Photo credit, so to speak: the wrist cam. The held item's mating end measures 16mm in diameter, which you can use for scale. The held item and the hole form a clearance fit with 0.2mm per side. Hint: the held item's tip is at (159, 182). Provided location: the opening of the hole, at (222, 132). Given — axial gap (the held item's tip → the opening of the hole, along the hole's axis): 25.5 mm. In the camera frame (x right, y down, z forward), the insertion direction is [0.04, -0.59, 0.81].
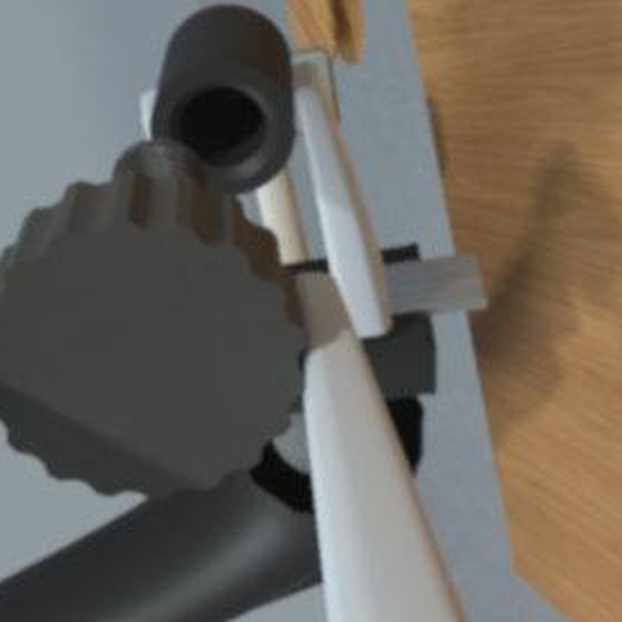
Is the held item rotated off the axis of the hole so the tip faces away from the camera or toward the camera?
Away

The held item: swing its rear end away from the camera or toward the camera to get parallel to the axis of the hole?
Away

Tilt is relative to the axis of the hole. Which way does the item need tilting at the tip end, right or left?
Right

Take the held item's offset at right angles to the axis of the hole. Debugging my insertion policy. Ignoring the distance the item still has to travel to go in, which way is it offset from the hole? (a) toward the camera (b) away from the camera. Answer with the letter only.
a
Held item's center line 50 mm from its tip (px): (142, 350)
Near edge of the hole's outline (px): (228, 91)
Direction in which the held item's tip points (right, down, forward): [-0.01, -0.52, 0.86]
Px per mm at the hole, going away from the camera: 5.0
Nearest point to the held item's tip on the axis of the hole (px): (216, 199)
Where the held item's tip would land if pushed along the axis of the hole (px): (172, 116)
